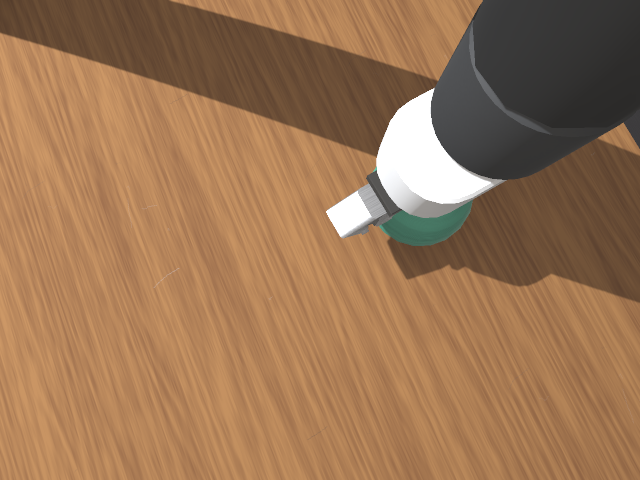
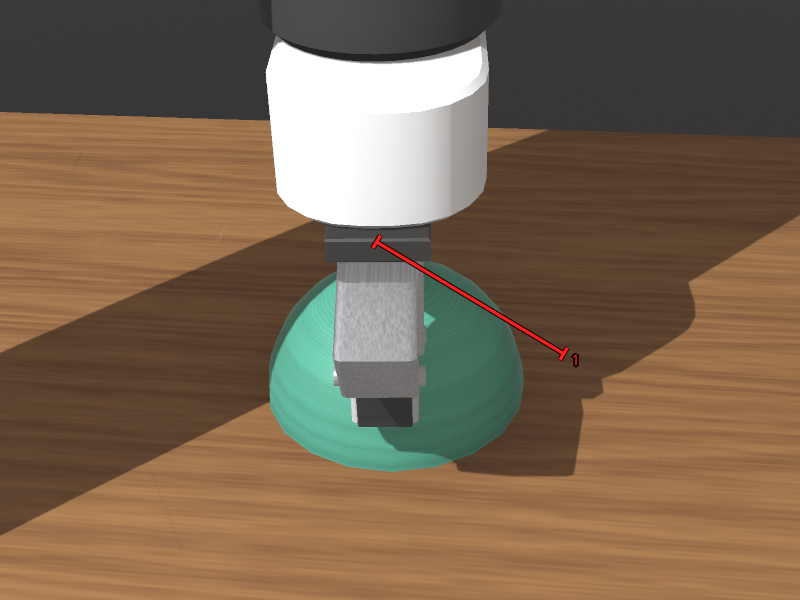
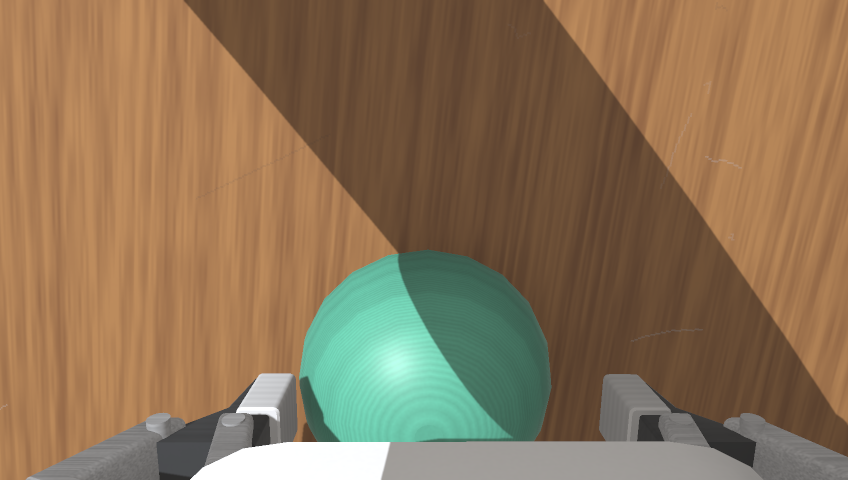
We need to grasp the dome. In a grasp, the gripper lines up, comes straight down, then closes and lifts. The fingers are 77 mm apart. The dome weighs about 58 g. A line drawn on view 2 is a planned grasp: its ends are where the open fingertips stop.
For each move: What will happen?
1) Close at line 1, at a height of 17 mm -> It slips out of the fingers as they lift.
